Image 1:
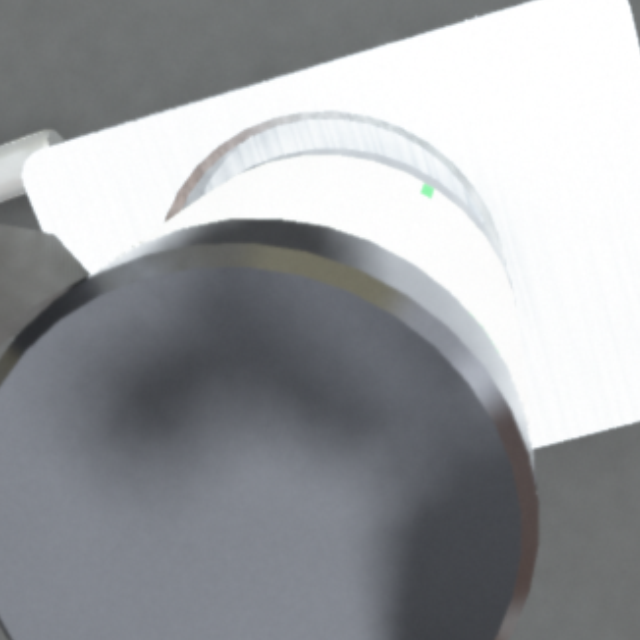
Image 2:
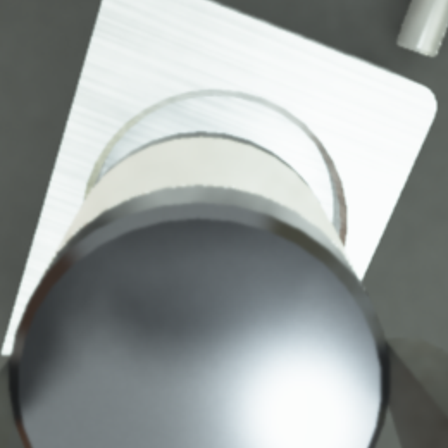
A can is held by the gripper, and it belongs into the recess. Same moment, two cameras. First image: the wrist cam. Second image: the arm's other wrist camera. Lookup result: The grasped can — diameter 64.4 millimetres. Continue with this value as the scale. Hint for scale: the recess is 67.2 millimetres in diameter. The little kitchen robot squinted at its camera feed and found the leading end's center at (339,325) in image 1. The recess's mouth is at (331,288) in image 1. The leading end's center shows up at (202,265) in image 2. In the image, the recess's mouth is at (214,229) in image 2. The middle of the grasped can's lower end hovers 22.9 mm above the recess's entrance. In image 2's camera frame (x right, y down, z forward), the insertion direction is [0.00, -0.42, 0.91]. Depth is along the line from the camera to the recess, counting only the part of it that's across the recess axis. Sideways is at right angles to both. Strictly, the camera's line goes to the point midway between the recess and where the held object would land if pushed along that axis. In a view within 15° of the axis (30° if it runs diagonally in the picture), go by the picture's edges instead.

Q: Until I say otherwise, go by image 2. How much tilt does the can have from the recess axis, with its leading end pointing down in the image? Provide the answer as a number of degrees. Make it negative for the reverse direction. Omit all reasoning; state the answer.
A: 0.0
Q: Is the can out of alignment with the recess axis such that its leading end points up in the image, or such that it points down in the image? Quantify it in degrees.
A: 0.0°
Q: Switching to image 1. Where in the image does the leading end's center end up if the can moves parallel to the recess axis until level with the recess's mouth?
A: (354,292)
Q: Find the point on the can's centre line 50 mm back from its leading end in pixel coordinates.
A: (291,431)
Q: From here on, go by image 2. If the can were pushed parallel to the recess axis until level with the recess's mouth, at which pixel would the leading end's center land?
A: (202,242)
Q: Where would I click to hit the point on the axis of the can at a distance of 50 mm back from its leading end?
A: (200,337)
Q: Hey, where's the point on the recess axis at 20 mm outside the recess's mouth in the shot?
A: (215,249)
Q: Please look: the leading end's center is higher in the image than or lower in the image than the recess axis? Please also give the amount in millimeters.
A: Lower, 3 mm
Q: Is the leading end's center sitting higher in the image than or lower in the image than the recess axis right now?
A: Lower
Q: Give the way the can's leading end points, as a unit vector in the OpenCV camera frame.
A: [0.00, -0.42, 0.91]
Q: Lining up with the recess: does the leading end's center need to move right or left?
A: Right
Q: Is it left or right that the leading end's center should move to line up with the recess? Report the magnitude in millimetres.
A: Right, 3 mm
